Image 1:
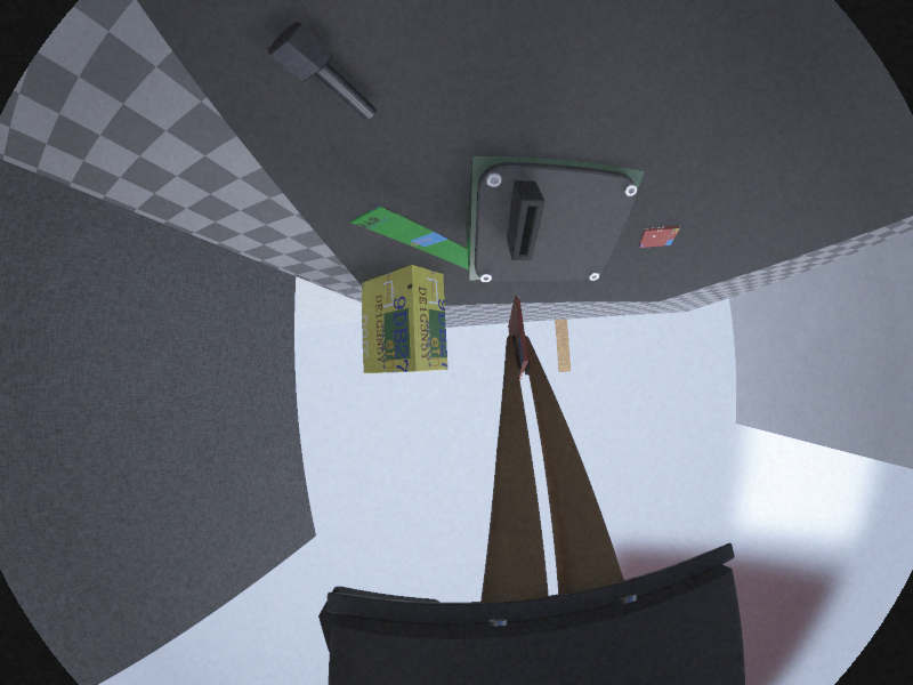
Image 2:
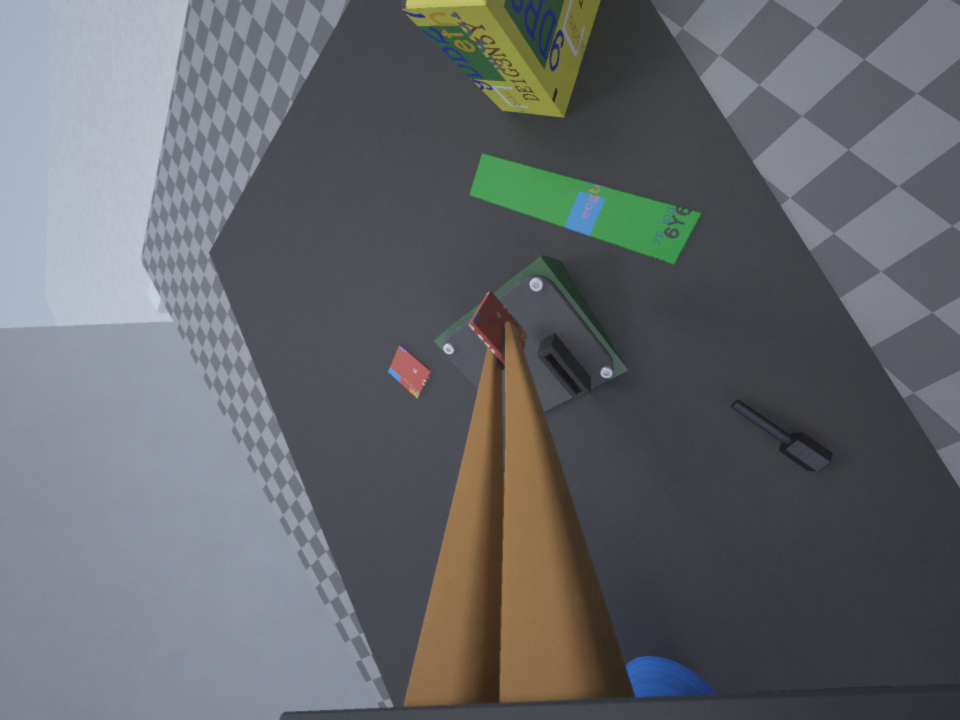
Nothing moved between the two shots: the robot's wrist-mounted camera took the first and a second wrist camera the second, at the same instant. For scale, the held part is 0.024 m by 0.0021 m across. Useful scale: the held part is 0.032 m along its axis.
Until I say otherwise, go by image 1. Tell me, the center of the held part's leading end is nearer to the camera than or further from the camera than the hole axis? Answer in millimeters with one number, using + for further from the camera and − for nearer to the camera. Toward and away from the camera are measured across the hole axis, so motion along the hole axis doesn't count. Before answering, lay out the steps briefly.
Image 1: leading end at (513, 311), hole at (527, 232)
Image 2: leading end at (507, 313), hole at (564, 374)
Let g be the gap along the axis, d the offset away from image 1's camera, and s the offset to the right in image 1
s ≈ -13.8 mm
In image 1 it looks 32.9 mm out along the axis: 0.67 g + 0.74 d + 0.06 s = 32.9
In image 2 it looks -22.8 mm out along the axis: 0.55 g - 0.45 d + 0.7 s = -22.8
Solving: g = 7.7 mm, d = 38.6 mm
Answer: 38.6
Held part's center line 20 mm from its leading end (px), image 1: (517, 349)
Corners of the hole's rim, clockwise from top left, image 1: (528, 206), (536, 207), (526, 255), (519, 255)
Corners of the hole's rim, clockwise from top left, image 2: (545, 357), (550, 354), (582, 392), (577, 394)
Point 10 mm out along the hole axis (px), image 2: (562, 387)
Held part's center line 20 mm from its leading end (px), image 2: (499, 334)
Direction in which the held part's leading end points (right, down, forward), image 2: [0.22, -0.49, 0.85]
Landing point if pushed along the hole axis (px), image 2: (511, 306)
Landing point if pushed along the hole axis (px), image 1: (510, 298)
